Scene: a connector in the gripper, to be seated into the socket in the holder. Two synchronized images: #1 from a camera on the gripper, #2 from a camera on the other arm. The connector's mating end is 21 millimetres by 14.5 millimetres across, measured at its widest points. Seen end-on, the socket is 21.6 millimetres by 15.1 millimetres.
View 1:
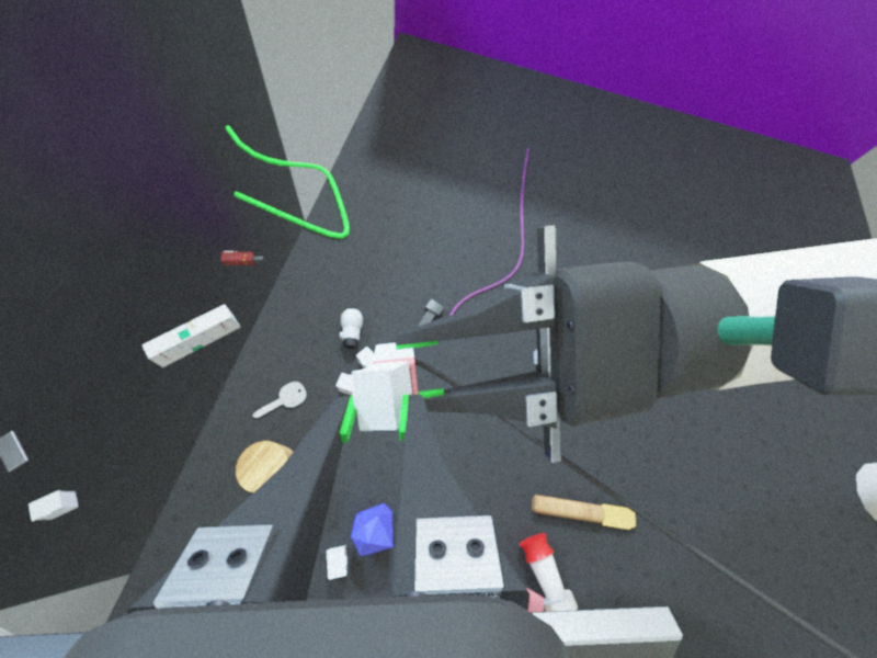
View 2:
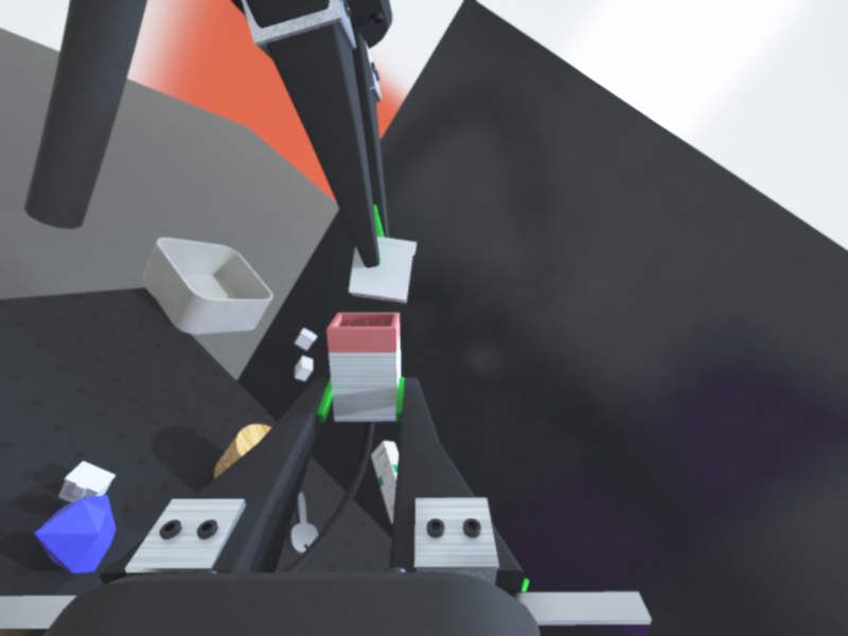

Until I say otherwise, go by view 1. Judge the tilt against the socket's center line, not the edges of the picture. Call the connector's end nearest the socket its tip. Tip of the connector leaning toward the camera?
No
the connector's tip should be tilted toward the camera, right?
yes
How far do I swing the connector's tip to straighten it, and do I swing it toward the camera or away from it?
5.4°, toward the camera
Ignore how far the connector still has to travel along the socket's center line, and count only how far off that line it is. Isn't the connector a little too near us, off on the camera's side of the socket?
Yes
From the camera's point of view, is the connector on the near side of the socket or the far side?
The near side.
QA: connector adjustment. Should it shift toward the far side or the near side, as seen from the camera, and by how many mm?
Far side, 5.6 mm
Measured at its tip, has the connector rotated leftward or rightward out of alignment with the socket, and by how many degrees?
Rightward, 20.9°
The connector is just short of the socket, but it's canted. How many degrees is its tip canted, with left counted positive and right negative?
-20.9°
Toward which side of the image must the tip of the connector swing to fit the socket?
Left
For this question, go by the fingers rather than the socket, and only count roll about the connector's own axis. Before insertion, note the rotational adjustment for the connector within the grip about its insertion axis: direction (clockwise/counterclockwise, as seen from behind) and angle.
Clockwise, 4.7°
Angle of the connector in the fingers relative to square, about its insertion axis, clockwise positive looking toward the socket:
-4.7°
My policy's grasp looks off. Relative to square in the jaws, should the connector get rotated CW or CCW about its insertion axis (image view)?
CW
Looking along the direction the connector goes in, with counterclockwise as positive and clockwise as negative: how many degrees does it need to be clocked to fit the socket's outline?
-2.1°
